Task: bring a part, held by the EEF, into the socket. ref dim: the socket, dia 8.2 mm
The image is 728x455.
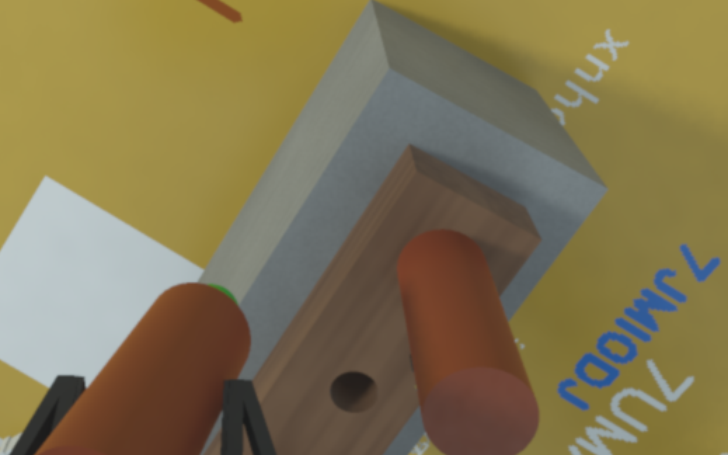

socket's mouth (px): (354, 392)
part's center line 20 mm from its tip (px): (166, 384)
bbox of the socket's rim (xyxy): [330, 371, 378, 412]
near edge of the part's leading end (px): (215, 283)
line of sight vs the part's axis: 31 degrees
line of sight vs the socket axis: 36 degrees
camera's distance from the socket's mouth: 16.7 cm
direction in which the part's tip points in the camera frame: [0.27, -0.17, 0.95]
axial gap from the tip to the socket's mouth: 23.9 mm
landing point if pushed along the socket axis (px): (229, 227)
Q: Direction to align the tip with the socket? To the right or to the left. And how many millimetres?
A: 21.5 mm right
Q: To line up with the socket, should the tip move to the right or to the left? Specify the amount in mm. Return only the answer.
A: 21.5 mm right
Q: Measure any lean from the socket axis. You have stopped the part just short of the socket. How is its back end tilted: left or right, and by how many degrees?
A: Left, 10°
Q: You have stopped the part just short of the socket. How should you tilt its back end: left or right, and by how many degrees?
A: Right, 10°
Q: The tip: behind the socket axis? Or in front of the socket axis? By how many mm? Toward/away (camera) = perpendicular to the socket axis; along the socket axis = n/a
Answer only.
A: 29.3 mm in front
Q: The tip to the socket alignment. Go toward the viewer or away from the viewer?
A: away
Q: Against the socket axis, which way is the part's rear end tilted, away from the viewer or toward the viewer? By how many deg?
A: 5 degrees toward
